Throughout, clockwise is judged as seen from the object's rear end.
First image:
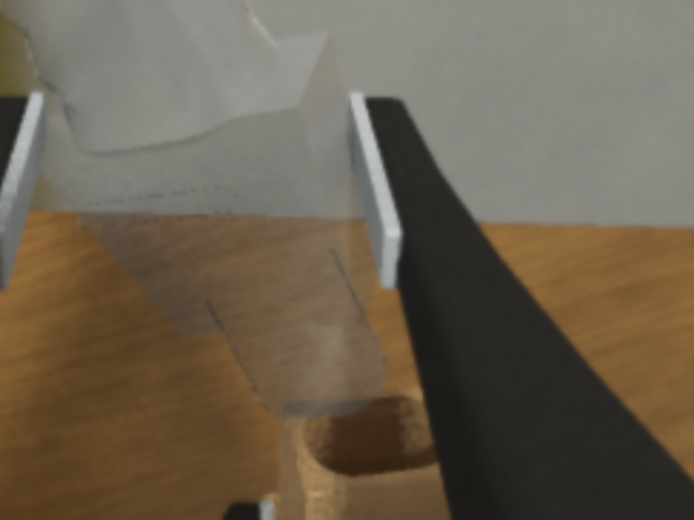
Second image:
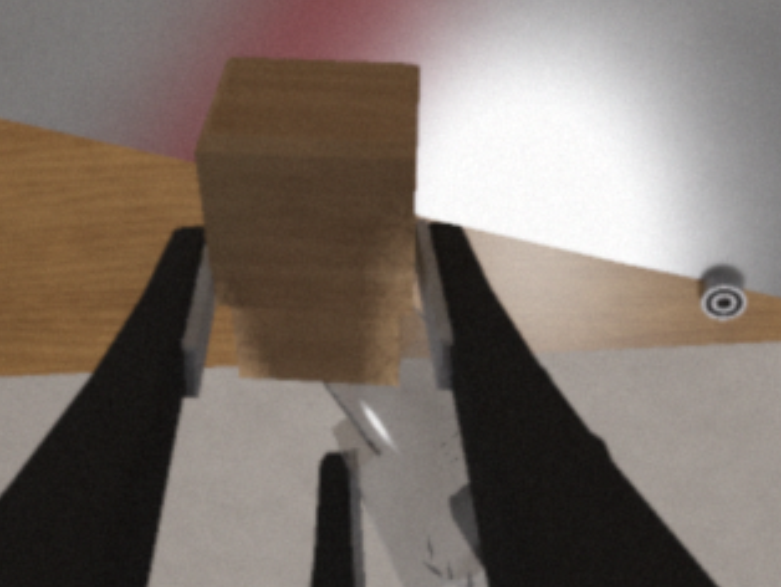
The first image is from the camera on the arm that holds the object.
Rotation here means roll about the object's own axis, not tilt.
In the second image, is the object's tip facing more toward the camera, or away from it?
toward
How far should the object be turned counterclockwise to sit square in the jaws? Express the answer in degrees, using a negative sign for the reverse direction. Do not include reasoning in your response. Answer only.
22
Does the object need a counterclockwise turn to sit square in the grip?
yes
